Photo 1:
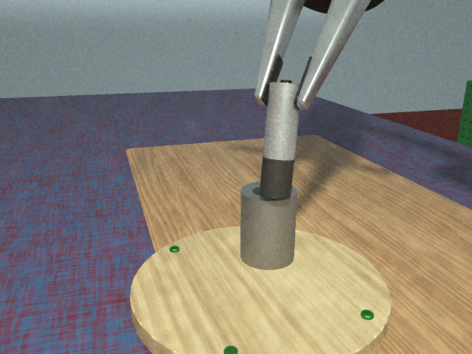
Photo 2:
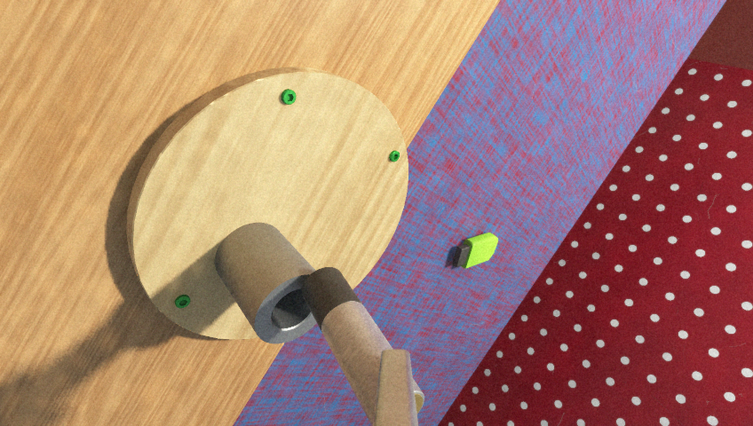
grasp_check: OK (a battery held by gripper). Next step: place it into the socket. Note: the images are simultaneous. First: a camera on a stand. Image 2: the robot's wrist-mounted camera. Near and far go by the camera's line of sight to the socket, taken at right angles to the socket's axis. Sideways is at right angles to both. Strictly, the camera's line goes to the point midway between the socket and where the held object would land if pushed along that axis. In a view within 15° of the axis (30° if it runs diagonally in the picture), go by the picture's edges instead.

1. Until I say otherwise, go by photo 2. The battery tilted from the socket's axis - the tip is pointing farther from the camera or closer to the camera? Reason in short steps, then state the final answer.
If it were straight, the battery would be seen about 50° from end-on
It's seen about 46° from end-on
Its rear end leans 50 - 46 = 4° closer to the camera, so its tip points farther from the camera
Answer: Farther

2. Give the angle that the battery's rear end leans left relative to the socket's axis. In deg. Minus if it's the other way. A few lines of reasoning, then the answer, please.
Tip at [321, 284]
30 mm back along its center line: [363, 352]
If it were straight, that would be at [377, 344]
The difference has a component of 15.8 px left
At about 3.73 px/mm, that's 15.8 / 3.73 = 4.2 mm
Its rear end leans asin(4.2 / 30) = 8° that way, so its tip points right
Answer: 8

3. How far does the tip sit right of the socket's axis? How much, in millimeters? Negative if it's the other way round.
11.8

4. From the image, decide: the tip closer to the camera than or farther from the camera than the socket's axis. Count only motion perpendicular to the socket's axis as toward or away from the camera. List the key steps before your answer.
Photo 2: tip at [321, 284], socket at [294, 309]
Photo 1: tip at [274, 194], socket at [268, 190]
Let g be the gap along the axis, d the offset away from photo 2's camera, and s the offset to the right in photo 2
s ≈ 11.8 mm
In photo 2 it looks -0.9 mm out along the axis: 0.76 g + 0.65 d - 0.03 s = -0.9
In photo 1 it looks 2.8 mm across the axis (right is positive): -1.0 d - 0.07 s = 2.8
Solving: g = 2.4 mm, d = -3.6 mm
Answer: Closer

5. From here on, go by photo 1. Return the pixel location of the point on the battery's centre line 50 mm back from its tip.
[285, 83]

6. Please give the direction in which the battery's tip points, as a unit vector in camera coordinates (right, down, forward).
[-0.08, 0.98, 0.20]

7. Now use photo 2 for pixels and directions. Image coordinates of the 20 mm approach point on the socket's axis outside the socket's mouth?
[326, 350]

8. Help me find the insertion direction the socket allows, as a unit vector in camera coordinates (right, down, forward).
[-0.61, -0.44, 0.66]

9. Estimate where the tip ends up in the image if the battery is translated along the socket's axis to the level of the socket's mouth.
[318, 279]

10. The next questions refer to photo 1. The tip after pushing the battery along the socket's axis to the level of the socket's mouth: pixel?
[274, 199]

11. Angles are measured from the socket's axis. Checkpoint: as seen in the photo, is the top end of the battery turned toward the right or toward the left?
right

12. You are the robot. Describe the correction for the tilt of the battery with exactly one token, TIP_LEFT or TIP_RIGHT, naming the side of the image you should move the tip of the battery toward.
TIP_RIGHT

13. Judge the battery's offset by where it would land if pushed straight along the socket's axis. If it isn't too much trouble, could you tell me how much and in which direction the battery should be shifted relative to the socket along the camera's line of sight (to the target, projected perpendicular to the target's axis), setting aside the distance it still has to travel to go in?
12.0 mm away from the camera
